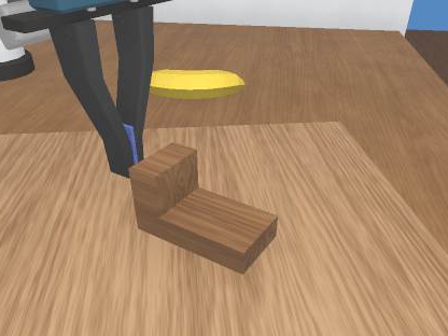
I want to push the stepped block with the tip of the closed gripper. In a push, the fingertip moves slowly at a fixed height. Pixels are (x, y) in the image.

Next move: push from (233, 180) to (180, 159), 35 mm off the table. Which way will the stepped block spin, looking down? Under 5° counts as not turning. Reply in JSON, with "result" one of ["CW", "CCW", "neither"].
{"result": "CCW"}
